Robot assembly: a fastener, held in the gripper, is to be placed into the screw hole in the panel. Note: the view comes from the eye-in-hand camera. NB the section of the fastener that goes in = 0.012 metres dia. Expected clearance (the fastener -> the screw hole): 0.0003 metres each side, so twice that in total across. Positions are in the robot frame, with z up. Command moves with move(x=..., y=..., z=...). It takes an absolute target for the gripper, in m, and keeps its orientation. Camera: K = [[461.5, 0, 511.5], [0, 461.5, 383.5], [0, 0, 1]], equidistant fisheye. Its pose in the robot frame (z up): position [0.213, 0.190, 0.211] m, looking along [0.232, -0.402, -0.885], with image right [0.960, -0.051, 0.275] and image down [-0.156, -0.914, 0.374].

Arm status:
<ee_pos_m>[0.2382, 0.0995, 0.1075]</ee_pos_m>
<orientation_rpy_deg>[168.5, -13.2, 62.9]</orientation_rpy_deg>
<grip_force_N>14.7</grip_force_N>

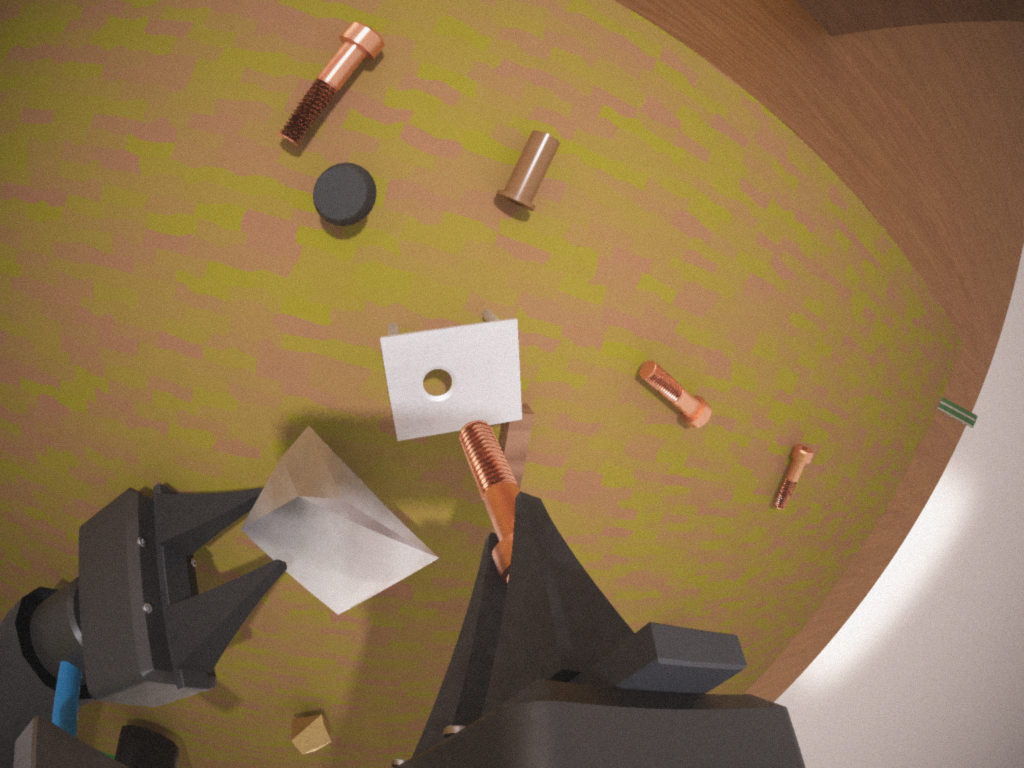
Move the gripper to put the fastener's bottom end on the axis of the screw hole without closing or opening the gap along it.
move(x=0.2306, y=0.1039, z=0.1075)
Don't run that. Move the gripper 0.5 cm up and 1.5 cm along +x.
move(x=0.2532, y=0.0995, z=0.1125)
